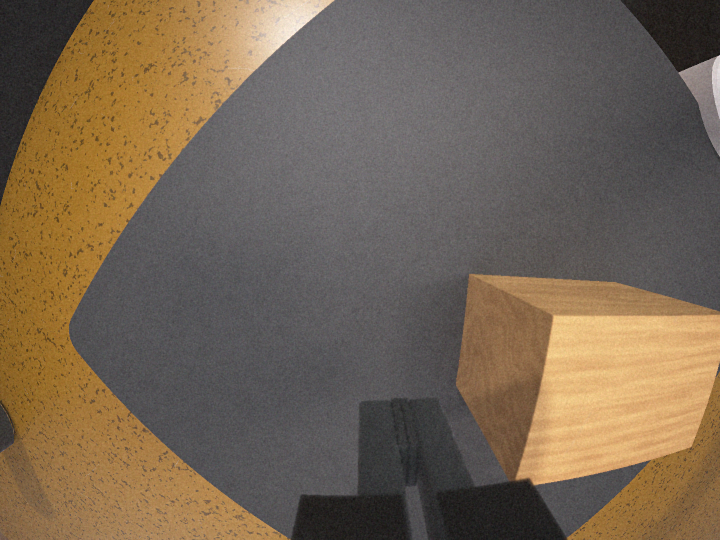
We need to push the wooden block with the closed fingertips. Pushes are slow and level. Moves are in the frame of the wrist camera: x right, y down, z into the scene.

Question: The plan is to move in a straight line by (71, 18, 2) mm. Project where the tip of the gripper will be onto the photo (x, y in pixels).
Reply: (583, 439)

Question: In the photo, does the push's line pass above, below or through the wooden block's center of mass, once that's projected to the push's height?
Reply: Below it

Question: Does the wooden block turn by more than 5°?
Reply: Yes.

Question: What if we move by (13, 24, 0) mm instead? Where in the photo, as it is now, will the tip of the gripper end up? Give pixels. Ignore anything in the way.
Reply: (435, 476)

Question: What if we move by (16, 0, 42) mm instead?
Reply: (427, 376)

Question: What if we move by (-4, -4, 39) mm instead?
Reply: (380, 372)

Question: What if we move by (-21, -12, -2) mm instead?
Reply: (331, 382)
